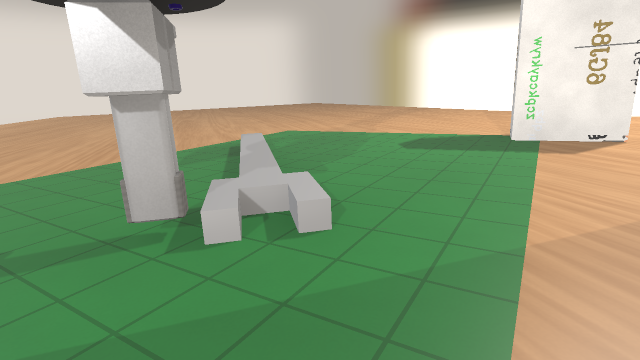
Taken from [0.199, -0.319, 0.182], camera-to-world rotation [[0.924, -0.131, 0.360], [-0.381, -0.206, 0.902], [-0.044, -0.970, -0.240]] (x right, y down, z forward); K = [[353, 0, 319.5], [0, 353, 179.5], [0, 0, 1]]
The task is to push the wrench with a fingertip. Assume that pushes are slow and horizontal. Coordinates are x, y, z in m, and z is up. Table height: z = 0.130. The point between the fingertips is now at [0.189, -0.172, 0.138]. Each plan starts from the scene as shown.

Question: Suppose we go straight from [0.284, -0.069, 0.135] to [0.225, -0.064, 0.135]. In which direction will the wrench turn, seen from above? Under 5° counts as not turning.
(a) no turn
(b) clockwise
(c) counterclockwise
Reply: c

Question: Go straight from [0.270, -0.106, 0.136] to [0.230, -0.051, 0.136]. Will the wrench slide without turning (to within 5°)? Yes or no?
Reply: Yes

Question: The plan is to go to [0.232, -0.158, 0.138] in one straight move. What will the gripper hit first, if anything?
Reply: The wrench

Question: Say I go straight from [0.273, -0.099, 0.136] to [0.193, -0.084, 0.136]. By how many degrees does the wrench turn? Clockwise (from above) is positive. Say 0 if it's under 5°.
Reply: 28

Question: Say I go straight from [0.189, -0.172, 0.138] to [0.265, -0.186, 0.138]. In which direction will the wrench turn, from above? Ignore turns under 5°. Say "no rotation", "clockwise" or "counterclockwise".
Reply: counterclockwise

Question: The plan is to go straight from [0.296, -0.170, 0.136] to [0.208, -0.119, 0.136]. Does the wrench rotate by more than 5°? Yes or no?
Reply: Yes

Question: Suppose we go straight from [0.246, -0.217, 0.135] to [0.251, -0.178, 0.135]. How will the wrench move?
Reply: It slides along with almost no turn.

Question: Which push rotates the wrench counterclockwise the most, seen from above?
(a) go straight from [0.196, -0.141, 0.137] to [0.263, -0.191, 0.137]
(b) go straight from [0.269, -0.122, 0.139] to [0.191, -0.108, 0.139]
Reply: (a)
